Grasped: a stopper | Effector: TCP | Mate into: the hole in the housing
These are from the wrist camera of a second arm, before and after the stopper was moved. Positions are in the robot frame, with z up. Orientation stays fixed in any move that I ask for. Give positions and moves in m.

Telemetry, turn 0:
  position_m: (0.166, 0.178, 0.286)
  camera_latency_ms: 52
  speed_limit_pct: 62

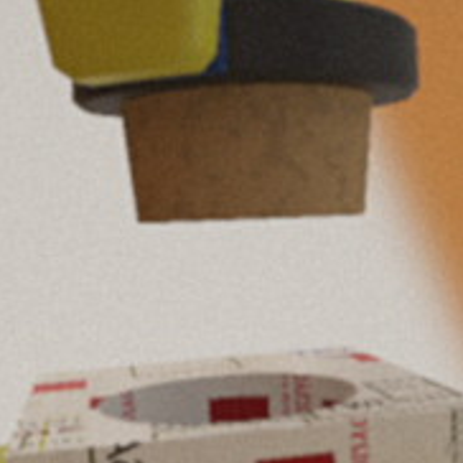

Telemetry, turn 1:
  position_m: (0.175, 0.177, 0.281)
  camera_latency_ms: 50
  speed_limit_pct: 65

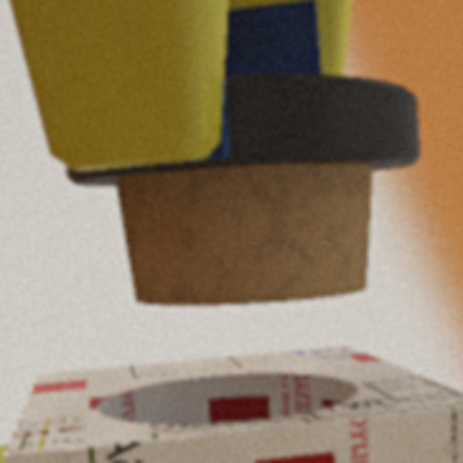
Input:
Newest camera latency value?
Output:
50 ms
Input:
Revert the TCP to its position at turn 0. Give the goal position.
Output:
(0.166, 0.178, 0.286)
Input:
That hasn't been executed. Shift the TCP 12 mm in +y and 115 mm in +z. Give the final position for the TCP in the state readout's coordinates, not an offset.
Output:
(0.175, 0.189, 0.396)
